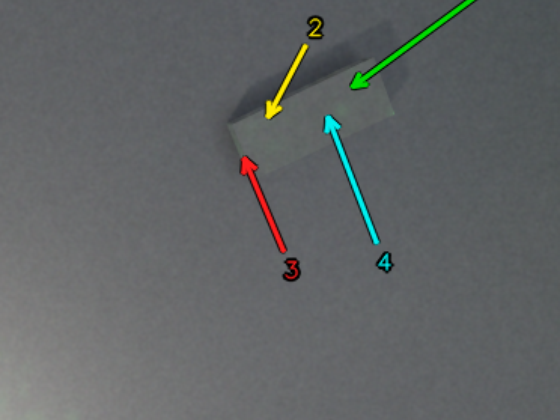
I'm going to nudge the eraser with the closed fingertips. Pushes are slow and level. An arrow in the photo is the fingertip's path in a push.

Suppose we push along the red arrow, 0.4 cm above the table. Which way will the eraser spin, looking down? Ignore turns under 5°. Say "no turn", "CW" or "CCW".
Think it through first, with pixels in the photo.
The push goes from (283, 250) to (244, 159).
In the photo, it goes mostly up.
The center of mass is at (308, 118).
The push's line passes left of the center of mass.
Pushing up, left of the center of mass, turns it clockwise.
Answer: CW
